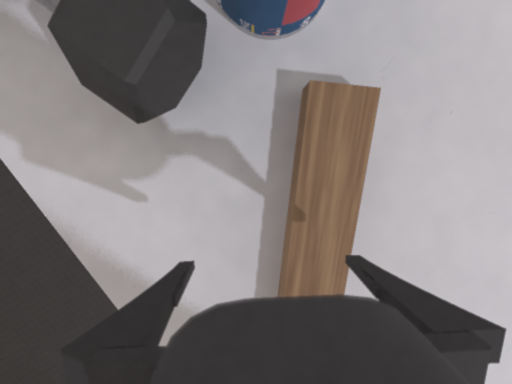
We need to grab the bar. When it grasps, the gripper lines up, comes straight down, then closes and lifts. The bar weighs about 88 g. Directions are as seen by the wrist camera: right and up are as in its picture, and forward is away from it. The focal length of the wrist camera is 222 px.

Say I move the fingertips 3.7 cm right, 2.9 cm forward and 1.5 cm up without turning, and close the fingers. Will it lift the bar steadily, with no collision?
Yes.

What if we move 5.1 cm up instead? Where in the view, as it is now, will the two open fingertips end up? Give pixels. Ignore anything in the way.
(194, 169) and (345, 165)

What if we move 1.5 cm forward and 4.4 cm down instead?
(201, 329) and (335, 323)

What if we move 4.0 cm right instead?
(269, 264) and (417, 258)

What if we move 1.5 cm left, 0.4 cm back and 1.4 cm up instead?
(162, 239) and (318, 233)

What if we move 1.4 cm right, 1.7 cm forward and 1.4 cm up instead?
(225, 231) and (357, 227)

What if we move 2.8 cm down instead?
(194, 317) and (345, 310)

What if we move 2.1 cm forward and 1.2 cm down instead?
(204, 272) and (331, 267)

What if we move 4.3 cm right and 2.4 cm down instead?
(274, 309) and (423, 302)
